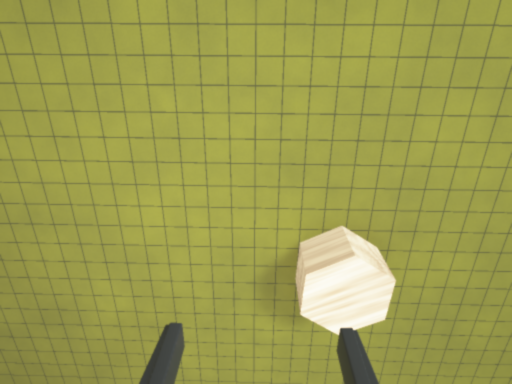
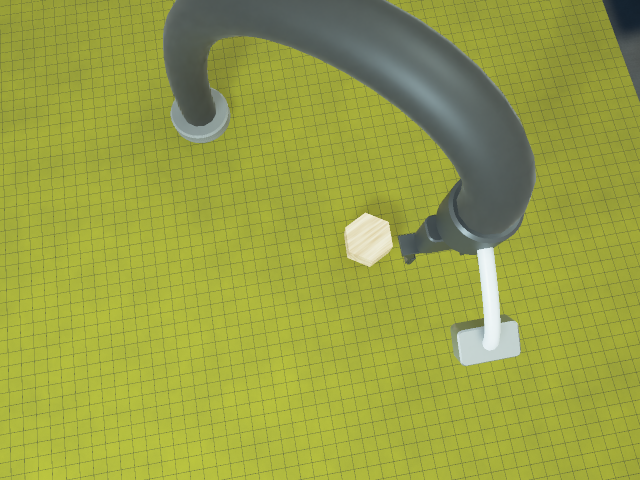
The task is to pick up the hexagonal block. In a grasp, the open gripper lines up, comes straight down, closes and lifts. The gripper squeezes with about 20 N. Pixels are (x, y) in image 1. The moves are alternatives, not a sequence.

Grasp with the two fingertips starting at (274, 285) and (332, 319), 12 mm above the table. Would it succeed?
No

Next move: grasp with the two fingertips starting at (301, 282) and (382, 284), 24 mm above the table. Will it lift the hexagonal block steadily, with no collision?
No
